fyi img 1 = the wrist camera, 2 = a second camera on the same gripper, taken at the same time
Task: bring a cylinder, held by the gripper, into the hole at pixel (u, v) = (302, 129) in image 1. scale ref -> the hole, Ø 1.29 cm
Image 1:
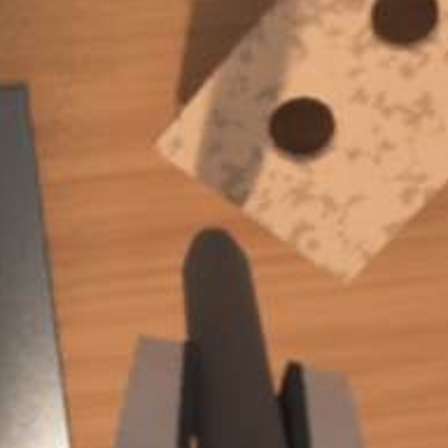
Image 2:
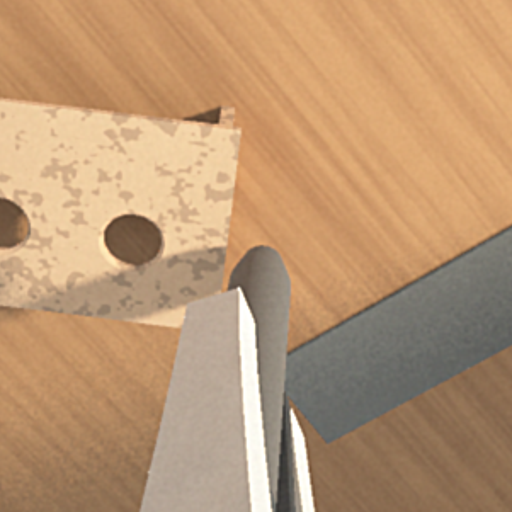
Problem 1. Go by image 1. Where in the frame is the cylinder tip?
(212, 246)
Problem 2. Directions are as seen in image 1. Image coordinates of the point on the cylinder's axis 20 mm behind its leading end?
(221, 313)
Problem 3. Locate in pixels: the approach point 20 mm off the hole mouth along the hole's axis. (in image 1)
(316, 184)
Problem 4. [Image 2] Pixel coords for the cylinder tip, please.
(262, 263)
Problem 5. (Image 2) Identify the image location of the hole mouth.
(131, 242)
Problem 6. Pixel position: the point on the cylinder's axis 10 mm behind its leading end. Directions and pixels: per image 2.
(259, 291)
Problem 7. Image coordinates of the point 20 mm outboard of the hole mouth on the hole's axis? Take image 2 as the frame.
(112, 300)
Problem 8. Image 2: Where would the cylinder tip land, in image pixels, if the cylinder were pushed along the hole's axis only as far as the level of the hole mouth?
(263, 254)
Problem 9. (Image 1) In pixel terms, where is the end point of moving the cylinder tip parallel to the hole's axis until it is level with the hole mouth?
(212, 236)
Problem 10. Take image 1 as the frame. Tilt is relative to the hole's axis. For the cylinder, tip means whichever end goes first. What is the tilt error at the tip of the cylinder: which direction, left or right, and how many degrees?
Left, 3°
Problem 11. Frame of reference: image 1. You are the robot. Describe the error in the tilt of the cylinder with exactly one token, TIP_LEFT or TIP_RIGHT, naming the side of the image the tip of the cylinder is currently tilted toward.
TIP_LEFT
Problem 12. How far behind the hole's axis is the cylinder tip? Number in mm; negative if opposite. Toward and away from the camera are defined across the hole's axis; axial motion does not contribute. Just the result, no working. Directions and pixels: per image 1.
21
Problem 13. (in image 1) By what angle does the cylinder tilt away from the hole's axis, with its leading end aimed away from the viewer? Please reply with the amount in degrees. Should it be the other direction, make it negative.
1
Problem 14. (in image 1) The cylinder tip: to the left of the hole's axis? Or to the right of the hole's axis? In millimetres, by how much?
20 mm left
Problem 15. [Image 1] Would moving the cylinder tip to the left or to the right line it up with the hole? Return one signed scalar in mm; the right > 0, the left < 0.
20
